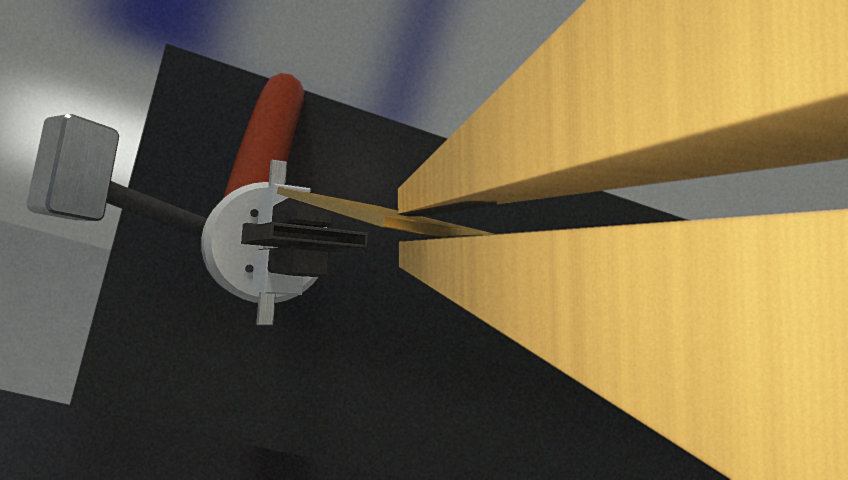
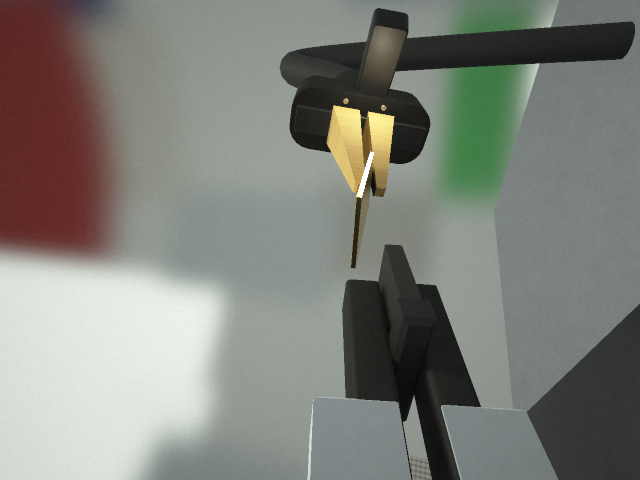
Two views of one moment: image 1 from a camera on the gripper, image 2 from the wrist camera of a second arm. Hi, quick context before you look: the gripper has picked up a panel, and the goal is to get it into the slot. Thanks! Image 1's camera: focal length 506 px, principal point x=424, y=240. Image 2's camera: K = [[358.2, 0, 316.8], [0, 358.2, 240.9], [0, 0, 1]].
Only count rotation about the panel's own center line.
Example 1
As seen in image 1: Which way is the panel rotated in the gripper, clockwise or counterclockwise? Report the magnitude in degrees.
8° clockwise
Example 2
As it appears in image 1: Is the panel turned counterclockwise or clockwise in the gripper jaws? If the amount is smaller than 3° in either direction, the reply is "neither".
clockwise
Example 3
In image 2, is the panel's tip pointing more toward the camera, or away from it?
toward
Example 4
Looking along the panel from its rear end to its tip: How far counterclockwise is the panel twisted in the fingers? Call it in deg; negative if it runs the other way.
-8
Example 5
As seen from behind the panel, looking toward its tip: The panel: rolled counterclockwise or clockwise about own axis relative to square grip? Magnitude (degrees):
8° clockwise
